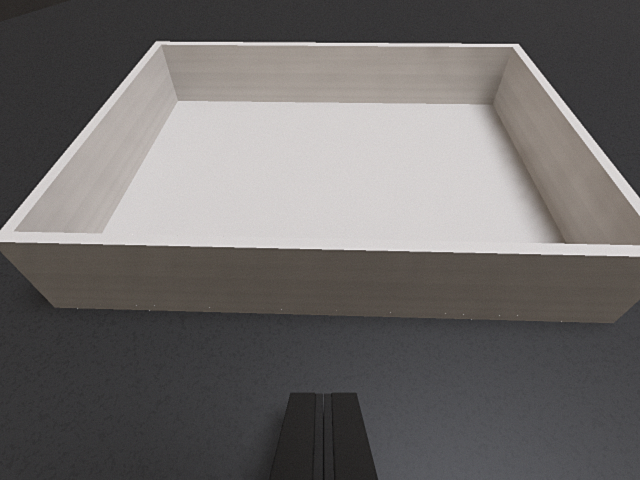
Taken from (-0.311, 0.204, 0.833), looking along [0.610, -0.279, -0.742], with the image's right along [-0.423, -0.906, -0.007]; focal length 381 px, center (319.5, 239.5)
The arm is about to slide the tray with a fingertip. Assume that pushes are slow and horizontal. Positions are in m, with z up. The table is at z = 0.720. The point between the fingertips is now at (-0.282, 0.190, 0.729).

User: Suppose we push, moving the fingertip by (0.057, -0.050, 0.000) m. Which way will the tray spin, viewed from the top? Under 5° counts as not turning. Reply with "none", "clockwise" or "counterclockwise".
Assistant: counterclockwise
